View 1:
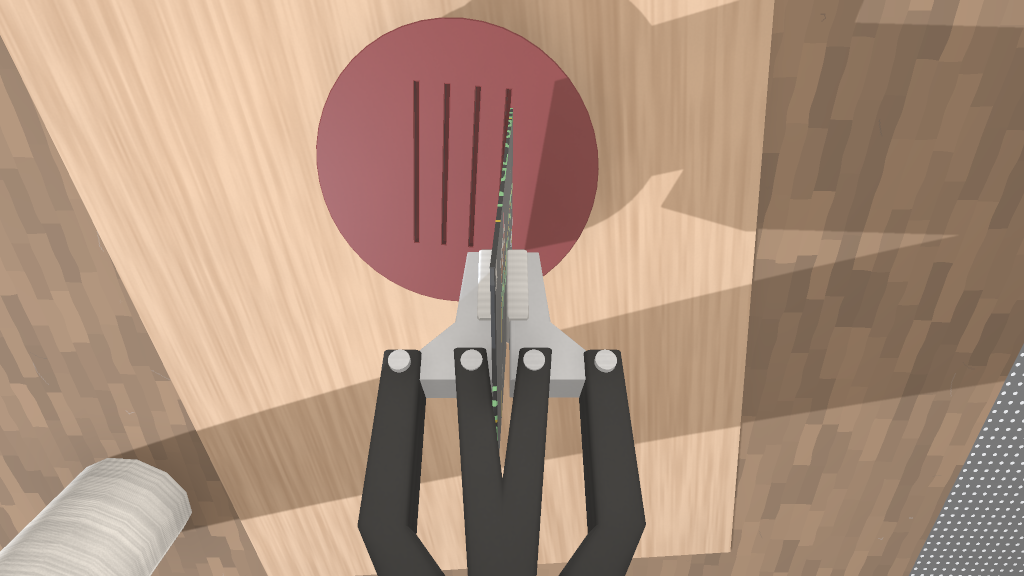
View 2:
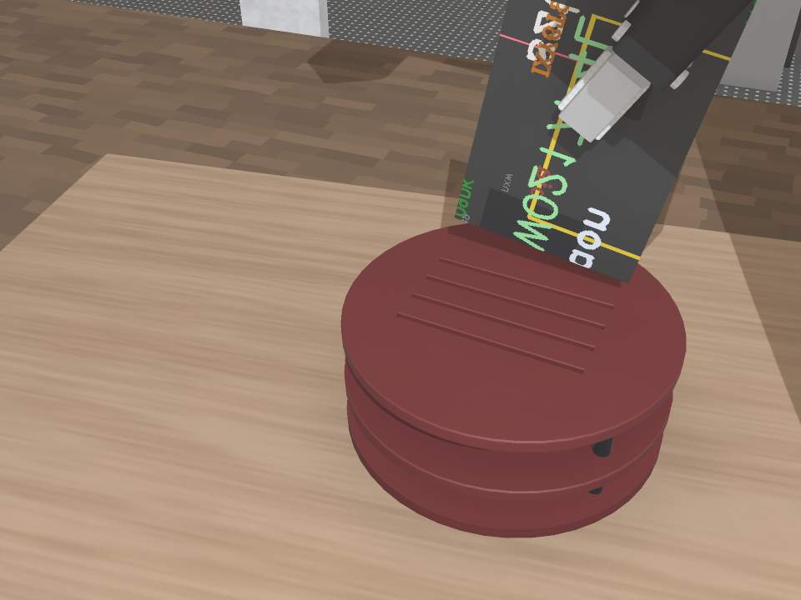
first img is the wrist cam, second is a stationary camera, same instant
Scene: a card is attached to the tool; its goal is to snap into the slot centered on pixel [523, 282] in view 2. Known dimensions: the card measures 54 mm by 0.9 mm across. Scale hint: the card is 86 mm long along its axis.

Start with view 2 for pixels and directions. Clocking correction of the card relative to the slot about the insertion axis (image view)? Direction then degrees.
CW 4 deg
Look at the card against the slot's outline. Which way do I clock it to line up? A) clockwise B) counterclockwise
A
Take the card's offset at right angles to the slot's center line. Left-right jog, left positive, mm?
3.9 mm
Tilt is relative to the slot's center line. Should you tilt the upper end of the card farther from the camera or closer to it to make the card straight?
farther
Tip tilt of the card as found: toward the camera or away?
As found, the tip is tilted 3° away from the camera.
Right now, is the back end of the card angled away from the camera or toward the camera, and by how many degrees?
Toward the camera, 3 degrees
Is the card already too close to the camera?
No
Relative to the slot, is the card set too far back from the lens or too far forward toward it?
Too far back from the lens, 2.3 mm.
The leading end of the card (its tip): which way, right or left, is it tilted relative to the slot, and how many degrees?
Left, 10°
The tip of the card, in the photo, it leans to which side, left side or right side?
left
